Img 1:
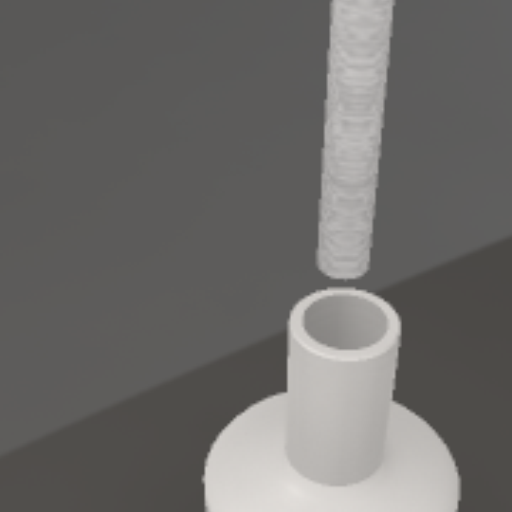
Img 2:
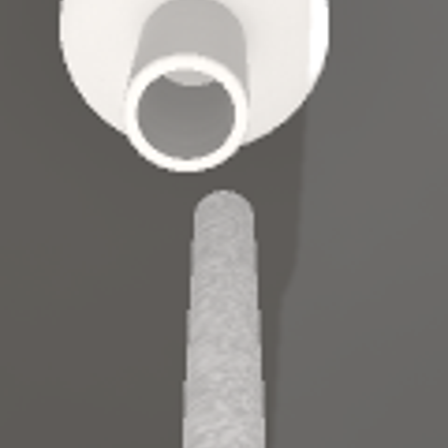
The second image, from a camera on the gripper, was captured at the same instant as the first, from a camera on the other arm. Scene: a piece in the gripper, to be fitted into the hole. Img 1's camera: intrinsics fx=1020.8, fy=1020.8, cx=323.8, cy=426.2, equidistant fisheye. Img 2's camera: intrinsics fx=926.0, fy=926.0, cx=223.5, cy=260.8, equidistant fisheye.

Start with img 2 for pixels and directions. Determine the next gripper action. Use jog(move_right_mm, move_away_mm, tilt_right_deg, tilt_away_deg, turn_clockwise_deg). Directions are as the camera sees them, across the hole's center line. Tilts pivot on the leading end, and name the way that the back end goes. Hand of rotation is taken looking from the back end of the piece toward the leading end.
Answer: jog(-5.8, -6.3, 0, 0, 0)
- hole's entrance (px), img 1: [345, 321]
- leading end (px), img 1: [342, 263]
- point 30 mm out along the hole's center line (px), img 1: [358, 166]
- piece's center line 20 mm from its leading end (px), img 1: [351, 147]
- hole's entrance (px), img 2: [185, 115]
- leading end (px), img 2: [223, 217]
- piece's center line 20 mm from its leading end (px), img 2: [223, 305]
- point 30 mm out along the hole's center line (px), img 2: [176, 217]
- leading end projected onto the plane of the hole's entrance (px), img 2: [223, 156]
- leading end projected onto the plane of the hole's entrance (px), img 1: [335, 354]
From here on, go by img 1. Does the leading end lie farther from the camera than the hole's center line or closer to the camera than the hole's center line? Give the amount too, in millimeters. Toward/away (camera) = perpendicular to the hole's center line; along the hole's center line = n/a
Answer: 8.5 mm closer
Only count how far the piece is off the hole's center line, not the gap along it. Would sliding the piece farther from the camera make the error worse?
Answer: No
